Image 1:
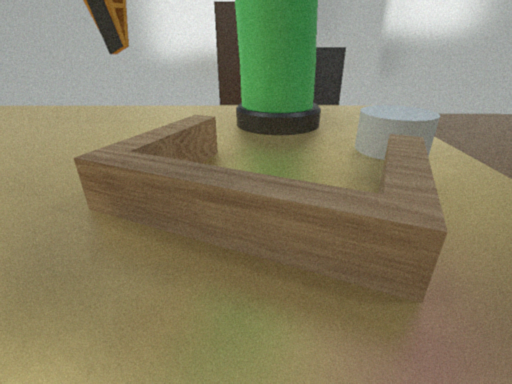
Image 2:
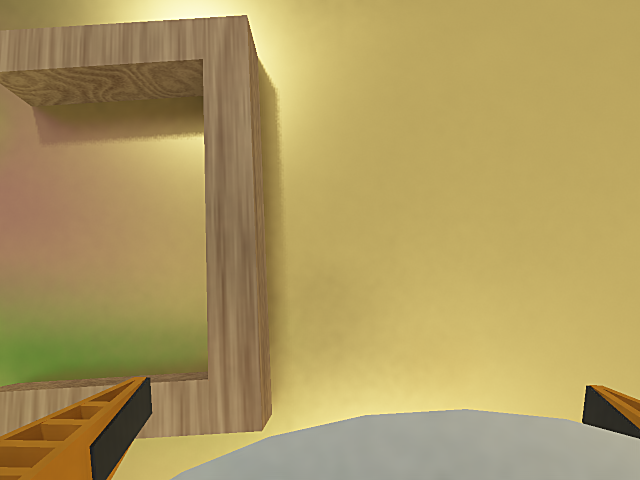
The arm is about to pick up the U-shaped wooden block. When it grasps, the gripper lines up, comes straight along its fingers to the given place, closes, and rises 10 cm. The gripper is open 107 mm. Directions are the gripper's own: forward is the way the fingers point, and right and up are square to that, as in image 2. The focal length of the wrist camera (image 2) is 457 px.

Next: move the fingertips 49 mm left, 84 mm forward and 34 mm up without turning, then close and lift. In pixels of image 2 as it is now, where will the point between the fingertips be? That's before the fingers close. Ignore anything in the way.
(234, 216)

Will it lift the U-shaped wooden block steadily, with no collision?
Yes.
